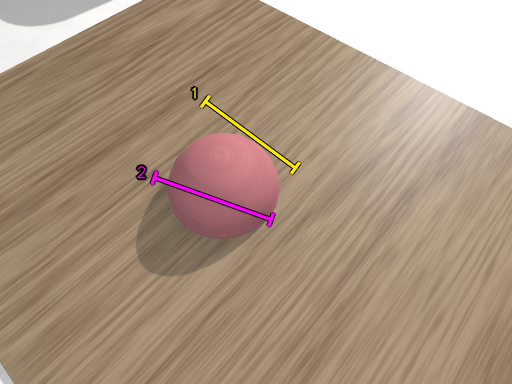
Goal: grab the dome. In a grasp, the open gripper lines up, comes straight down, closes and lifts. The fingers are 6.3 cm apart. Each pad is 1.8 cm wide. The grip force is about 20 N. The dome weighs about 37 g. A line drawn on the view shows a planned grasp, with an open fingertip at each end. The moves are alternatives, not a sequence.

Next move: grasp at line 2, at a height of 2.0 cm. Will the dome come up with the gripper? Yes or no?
No

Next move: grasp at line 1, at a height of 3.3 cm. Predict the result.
The fingers miss it, and close on air.

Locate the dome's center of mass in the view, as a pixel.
(222, 176)
